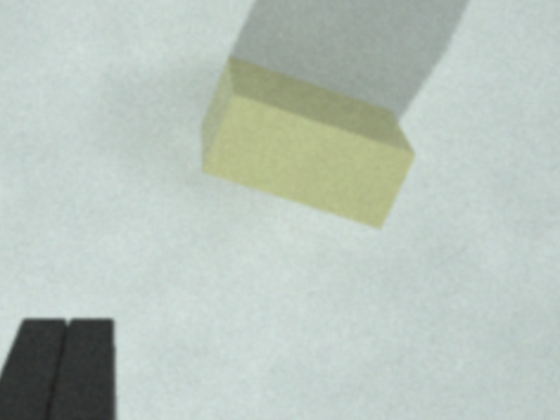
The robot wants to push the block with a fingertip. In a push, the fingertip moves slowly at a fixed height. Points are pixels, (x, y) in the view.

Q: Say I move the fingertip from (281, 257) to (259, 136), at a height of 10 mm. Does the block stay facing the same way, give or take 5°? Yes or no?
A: No
